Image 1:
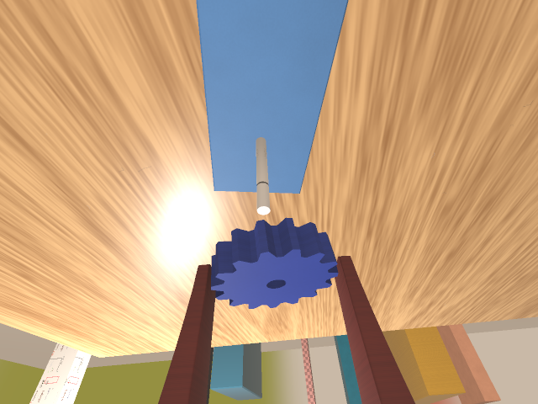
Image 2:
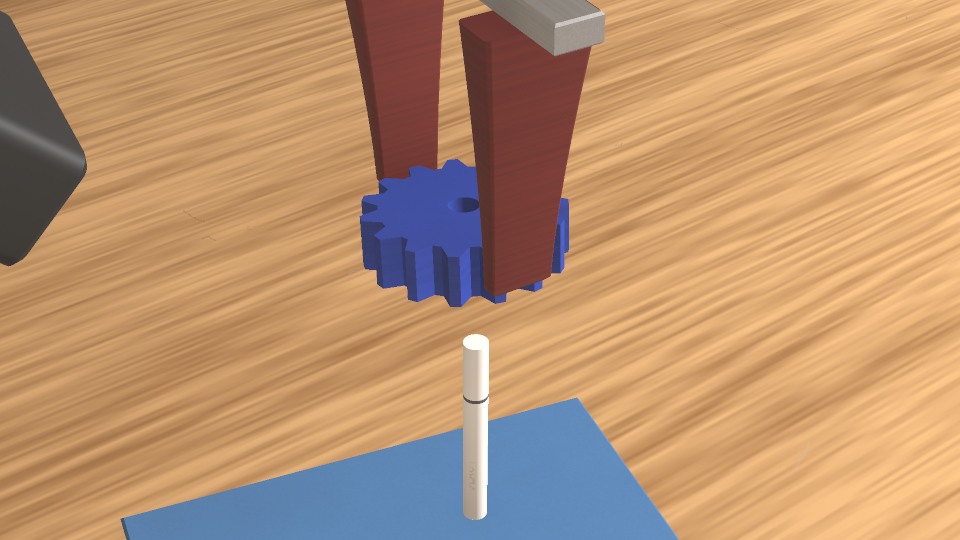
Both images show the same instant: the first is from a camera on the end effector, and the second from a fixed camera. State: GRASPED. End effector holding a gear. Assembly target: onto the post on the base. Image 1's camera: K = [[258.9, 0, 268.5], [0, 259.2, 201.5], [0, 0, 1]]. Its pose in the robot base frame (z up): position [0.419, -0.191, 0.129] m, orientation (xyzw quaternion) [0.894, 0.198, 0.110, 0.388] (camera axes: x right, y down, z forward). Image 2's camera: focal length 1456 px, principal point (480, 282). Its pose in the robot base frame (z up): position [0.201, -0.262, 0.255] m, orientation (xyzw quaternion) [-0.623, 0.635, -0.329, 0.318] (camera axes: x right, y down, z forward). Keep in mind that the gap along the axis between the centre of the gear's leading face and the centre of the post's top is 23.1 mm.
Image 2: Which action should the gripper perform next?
Tilt the gear's tail end 5° toward the viewer, pivoting on its leading end. Move the gear 2.3 mm to the right and 1.5 mm toward the viewer. Then slide it straight on.
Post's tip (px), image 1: (263, 210)
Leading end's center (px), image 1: (271, 254)
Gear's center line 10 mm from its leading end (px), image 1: (275, 279)
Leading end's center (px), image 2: (465, 252)
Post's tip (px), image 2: (475, 342)
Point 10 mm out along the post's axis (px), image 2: (476, 306)
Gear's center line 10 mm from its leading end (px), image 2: (464, 211)
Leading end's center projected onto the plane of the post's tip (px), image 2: (465, 337)
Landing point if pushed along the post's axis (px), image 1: (269, 208)

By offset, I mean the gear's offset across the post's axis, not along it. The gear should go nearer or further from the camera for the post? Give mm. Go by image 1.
Further, 1.3 mm.

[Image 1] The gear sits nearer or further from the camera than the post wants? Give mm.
Nearer, 1.3 mm.
